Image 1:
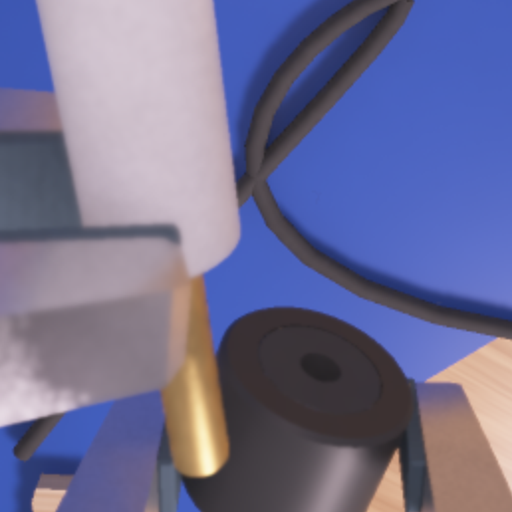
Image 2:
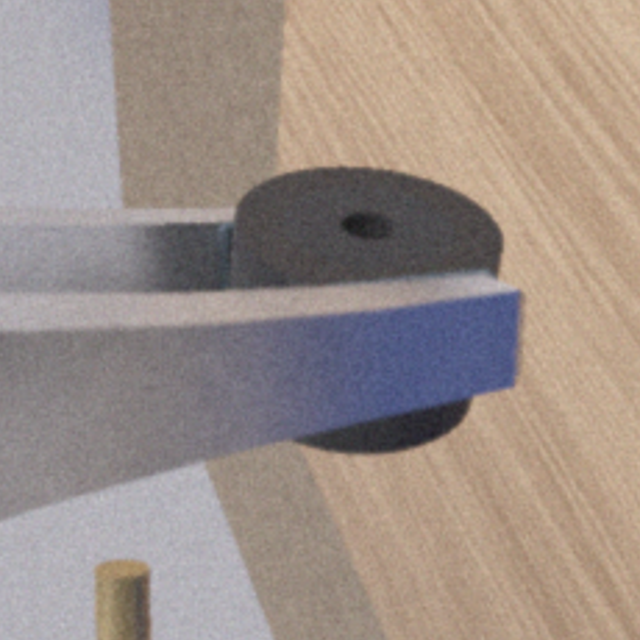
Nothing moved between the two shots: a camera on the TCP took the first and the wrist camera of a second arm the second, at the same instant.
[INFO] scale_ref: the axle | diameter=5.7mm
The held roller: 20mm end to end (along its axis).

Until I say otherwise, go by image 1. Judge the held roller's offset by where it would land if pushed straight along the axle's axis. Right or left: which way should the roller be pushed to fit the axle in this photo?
It should be pushed to the left.

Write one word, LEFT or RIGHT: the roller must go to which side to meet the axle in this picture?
LEFT

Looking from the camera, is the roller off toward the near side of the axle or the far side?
Far side

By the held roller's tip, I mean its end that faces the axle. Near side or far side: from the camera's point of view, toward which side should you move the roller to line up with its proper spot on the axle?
Near side

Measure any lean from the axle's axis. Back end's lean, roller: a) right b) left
b

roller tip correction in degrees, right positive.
-24
